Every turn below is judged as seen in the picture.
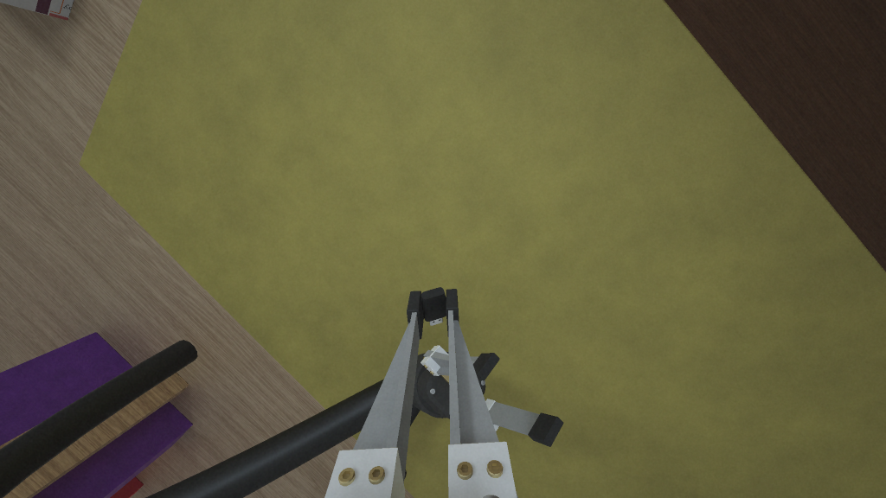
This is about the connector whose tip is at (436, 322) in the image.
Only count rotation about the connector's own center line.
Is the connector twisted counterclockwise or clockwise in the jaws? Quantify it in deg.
Counterclockwise, 17°
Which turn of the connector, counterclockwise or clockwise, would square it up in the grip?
Clockwise
